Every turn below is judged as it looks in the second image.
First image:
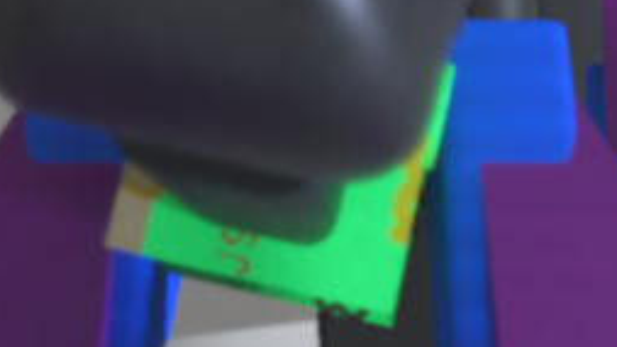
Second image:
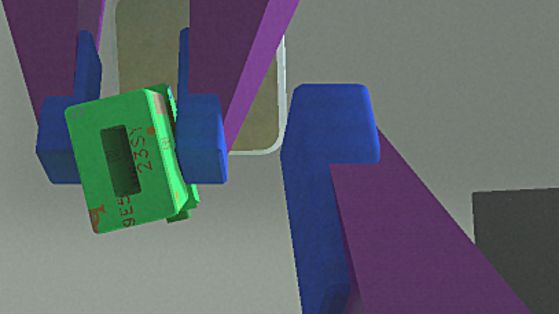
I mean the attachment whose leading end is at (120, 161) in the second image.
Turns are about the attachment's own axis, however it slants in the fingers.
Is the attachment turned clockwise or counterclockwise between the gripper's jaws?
counterclockwise
